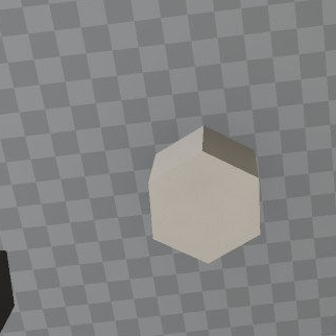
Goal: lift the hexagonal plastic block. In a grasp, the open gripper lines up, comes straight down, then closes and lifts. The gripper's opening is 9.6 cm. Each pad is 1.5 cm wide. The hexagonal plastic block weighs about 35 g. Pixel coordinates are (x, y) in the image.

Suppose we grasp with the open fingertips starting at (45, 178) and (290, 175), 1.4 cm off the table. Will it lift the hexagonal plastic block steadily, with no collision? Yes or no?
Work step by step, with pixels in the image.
Way in: clear.
The fingers overlap it by 1.3 cm from their tips.
Width at the pads: 4.0 cm
Once gripped, the pads press on it head-on.
Weight: about 35 g
Center of mass: (205, 192), 0.8 cm horizontally from the middle of where it's gripped
The pads can hold that.
Answer: Yes
